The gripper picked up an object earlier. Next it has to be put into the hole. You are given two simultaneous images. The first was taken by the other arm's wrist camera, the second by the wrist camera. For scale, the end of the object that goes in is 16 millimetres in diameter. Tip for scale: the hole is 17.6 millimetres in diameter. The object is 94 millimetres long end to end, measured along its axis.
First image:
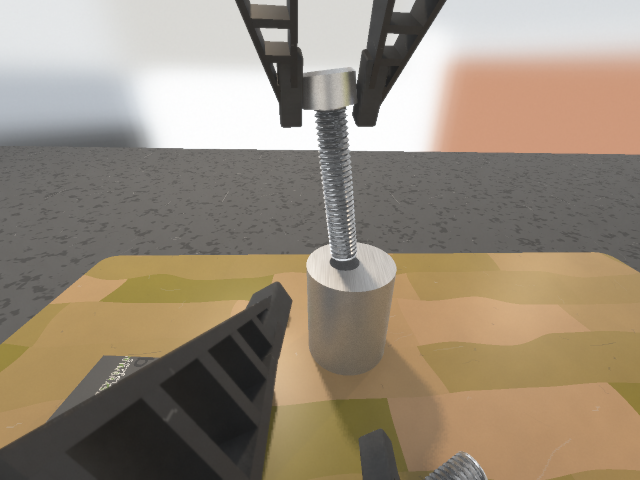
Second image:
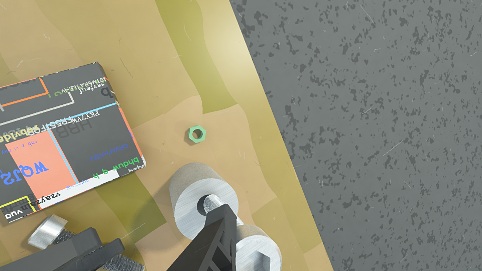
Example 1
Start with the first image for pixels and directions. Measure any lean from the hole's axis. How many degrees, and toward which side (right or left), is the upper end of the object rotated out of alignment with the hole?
7° to the left

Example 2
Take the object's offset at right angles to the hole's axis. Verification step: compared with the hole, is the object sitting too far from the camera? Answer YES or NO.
YES

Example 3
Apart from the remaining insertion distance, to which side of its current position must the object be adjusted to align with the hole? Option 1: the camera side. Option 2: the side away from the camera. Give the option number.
1

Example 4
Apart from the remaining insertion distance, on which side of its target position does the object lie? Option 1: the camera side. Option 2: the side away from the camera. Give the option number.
2

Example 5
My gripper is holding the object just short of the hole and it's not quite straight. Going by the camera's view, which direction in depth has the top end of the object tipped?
Toward the camera

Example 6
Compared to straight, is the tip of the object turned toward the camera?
No

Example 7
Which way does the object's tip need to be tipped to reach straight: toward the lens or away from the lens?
Toward the lens, by 2°.
